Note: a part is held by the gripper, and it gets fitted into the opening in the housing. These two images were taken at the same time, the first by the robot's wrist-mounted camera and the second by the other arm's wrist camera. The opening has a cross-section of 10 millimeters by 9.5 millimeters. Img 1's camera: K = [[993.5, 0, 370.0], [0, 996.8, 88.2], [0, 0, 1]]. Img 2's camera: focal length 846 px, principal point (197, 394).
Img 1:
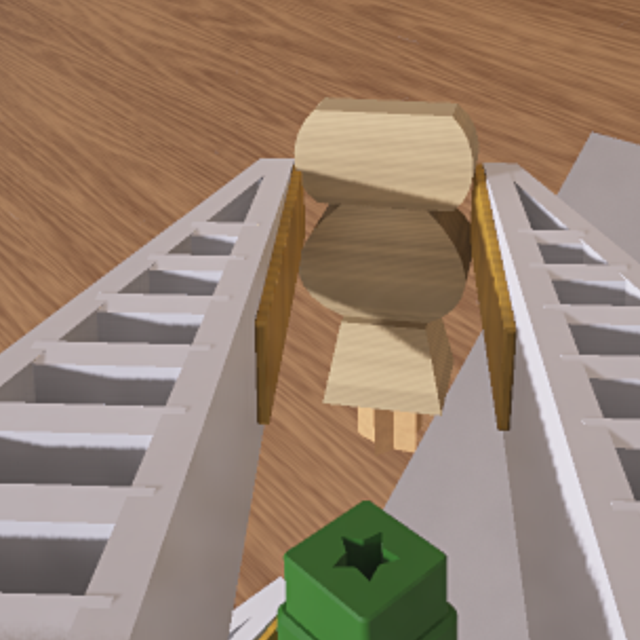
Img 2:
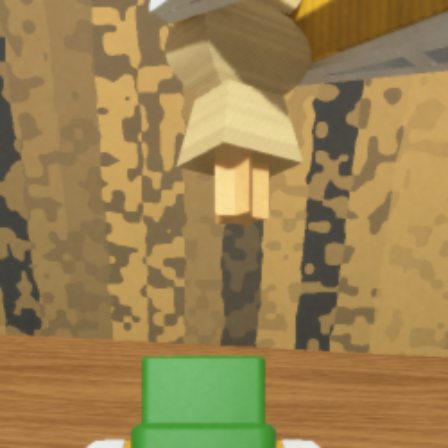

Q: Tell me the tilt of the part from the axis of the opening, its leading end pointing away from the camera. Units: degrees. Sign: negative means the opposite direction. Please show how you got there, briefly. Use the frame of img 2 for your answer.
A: Leading end at (239, 219)
30 mm back along its center line: (238, 35)
If it were straight, that would be at (238, 35)
The difference has a component of 0.0 px away from the camera
At about 3.14 px/mm, that's 0.0 / 3.14 = 0.0 mm
Its rear end leans asin(0.0 / 30) = 0° that way
Answer: 0

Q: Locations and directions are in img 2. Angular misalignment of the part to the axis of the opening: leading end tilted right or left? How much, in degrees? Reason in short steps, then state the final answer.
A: Leading end at (239, 219)
30 mm back along its center line: (238, 35)
If it were straight, that would be at (238, 35)
The difference has a component of 0.0 px right
At about 6.25 px/mm, that's 0.0 / 6.25 = 0.0 mm
Its rear end leans asin(0.0 / 30) = 0° that way
Answer: 0°
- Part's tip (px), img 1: (391, 437)
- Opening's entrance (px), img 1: (365, 554)
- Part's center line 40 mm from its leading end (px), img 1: (387, 161)
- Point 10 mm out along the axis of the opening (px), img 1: (363, 496)
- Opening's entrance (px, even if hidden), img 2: (203, 362)
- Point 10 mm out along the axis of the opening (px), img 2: (203, 299)
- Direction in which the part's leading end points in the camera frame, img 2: [0.00, 1.00, -0.08]
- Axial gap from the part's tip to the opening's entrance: 22.7 mm
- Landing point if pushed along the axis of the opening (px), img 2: (240, 363)
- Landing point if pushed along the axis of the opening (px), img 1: (393, 574)

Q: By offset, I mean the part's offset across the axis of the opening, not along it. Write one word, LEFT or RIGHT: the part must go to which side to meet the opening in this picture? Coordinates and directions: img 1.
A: LEFT
